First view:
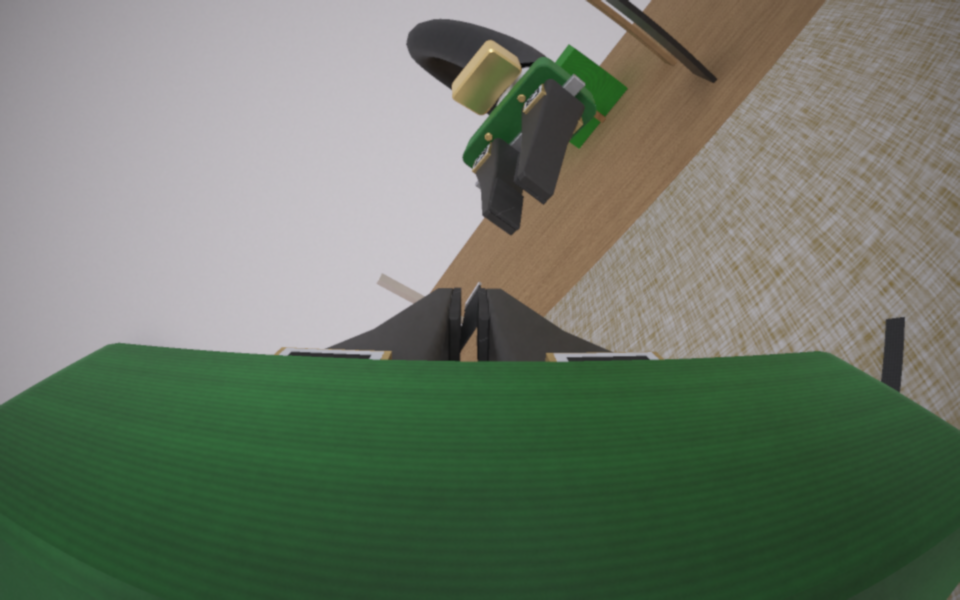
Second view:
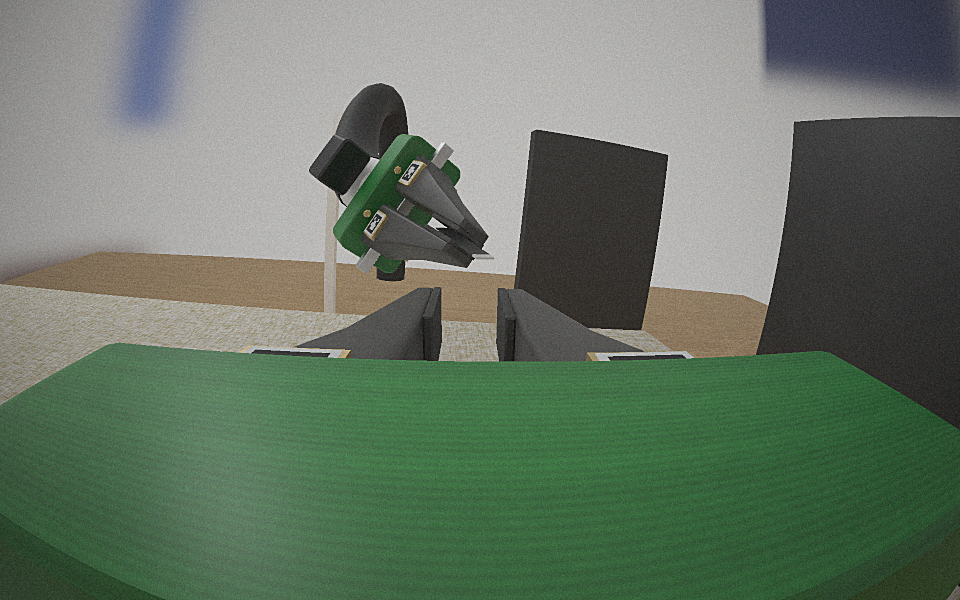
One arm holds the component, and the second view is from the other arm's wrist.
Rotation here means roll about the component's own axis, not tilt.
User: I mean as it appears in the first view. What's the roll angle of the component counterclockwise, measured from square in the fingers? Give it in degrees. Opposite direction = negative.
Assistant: -30.8
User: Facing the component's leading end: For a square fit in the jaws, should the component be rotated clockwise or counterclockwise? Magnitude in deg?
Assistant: clockwise, 30.8°
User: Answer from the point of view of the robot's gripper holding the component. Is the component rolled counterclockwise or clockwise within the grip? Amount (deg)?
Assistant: clockwise, 30.8°
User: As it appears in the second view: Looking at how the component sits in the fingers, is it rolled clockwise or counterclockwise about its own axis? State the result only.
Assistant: counterclockwise
